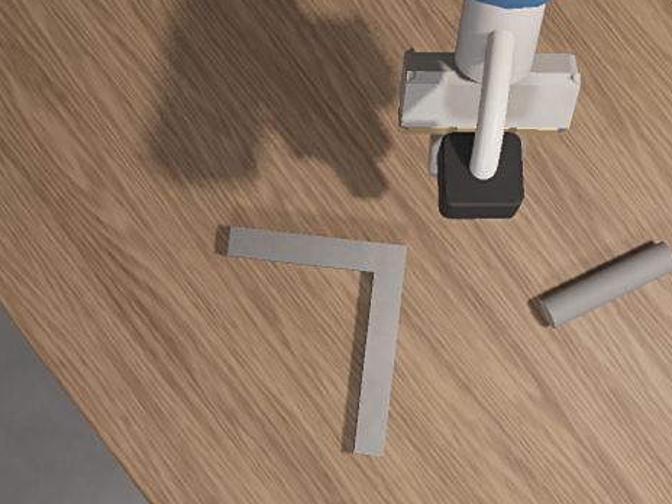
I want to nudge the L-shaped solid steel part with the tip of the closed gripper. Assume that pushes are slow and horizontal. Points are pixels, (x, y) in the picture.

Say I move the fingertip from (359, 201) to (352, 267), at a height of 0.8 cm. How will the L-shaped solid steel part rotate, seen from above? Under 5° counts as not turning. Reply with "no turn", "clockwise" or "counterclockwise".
no turn
